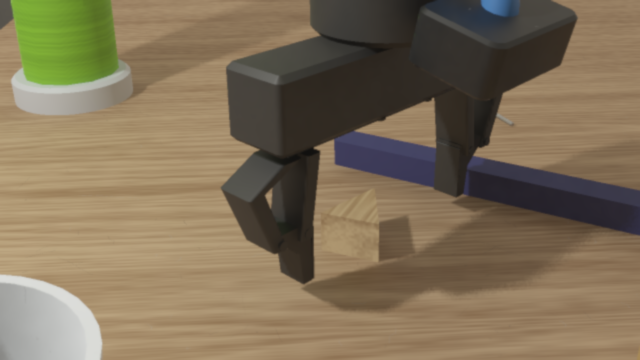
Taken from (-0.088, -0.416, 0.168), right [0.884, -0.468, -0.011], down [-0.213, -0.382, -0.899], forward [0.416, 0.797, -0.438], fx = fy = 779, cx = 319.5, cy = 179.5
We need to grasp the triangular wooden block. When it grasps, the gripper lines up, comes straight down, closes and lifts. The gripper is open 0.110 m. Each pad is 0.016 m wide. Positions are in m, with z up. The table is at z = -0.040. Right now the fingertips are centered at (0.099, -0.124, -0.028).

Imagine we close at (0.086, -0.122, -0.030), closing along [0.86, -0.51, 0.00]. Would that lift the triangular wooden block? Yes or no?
Yes
